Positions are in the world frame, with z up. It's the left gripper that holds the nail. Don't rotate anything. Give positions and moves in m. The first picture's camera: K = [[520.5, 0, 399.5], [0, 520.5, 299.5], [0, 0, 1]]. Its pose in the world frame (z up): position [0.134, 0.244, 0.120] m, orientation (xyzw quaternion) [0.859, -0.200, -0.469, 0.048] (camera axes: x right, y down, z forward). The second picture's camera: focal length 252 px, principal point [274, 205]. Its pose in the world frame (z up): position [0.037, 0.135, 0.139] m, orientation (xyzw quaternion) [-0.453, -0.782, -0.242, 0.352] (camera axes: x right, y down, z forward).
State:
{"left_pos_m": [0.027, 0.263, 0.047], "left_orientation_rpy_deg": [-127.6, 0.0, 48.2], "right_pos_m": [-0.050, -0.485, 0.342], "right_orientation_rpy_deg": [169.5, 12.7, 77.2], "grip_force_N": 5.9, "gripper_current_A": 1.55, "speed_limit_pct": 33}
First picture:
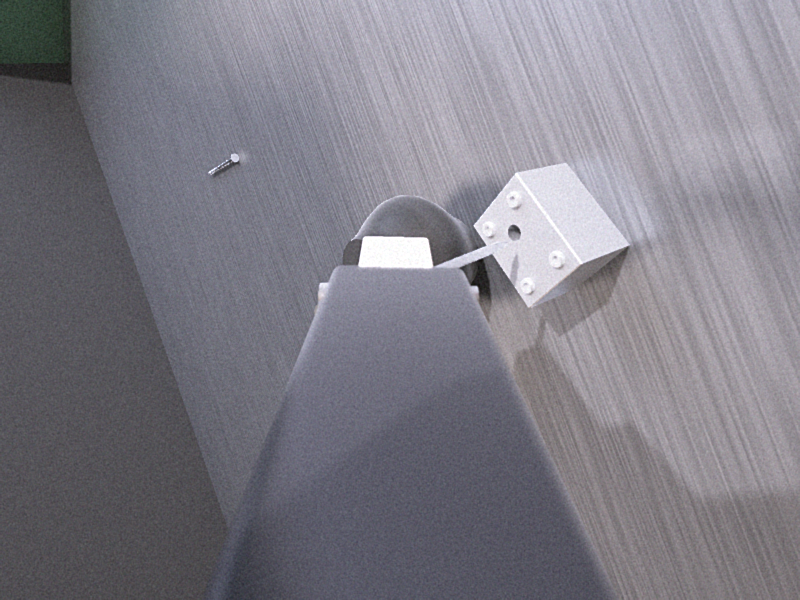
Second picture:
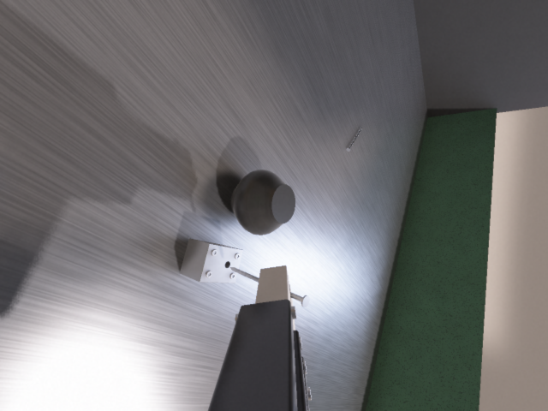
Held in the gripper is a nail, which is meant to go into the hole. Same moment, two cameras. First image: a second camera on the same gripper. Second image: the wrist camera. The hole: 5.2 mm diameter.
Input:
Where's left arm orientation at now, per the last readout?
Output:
[-127.6, 0.0, 48.2]

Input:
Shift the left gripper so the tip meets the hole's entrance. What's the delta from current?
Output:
[-0.002, 0.003, -0.006]
